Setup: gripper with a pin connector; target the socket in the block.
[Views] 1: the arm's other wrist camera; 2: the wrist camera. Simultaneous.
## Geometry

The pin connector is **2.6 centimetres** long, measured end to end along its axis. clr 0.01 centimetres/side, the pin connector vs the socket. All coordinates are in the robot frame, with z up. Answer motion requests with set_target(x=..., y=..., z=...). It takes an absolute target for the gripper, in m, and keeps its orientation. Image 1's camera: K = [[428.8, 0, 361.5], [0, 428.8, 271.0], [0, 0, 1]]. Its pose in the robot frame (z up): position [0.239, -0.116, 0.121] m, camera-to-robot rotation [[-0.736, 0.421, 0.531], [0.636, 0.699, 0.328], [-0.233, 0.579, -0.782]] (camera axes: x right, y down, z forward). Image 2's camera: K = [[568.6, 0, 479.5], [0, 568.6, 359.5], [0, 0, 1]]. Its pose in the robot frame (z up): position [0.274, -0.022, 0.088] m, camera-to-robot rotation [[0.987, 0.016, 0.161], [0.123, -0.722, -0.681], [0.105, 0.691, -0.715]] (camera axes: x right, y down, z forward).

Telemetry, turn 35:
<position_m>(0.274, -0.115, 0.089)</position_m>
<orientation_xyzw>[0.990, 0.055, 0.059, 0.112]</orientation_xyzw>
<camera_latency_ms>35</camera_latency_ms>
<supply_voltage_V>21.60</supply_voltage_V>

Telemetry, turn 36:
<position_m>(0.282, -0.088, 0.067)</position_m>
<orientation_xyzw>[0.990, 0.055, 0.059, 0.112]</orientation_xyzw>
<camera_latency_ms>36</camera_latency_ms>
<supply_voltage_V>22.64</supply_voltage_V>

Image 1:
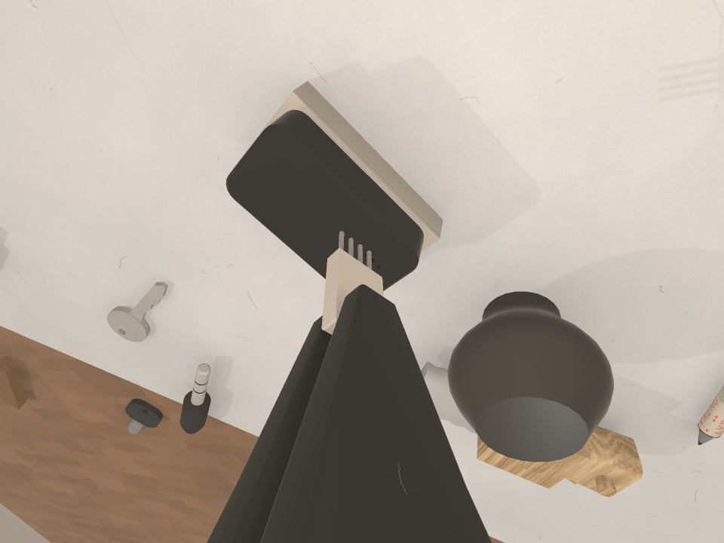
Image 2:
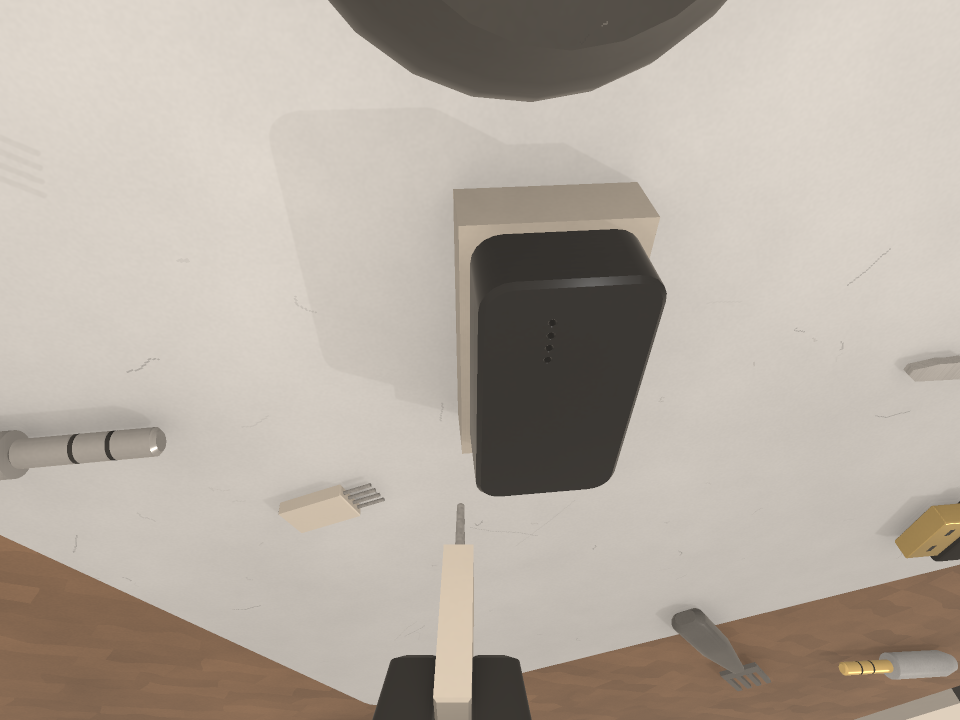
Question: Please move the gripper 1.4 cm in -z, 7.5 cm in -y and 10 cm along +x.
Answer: set_target(x=0.382, y=-0.163, z=0.053)
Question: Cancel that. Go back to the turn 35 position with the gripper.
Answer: set_target(x=0.274, y=-0.115, z=0.089)
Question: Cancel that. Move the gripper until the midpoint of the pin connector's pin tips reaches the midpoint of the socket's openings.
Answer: set_target(x=0.296, y=-0.075, z=0.044)
